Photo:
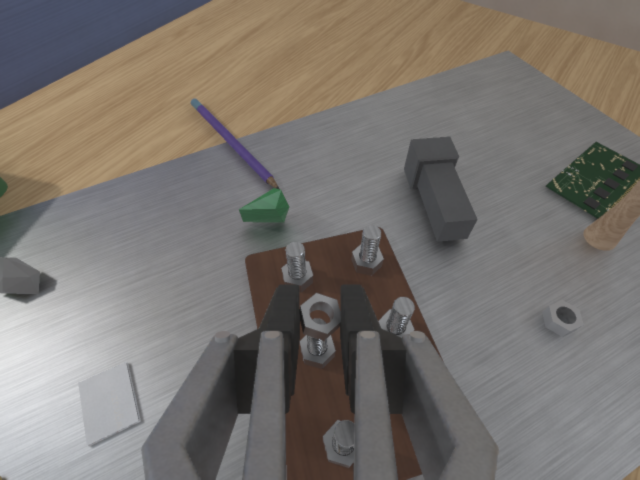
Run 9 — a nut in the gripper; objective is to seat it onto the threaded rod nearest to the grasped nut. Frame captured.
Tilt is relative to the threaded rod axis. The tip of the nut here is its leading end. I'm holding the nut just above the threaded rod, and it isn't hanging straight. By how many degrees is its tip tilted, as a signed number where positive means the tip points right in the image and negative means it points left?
-9°
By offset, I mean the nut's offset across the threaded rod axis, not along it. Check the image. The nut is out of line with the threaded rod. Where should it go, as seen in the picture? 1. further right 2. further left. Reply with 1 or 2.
2
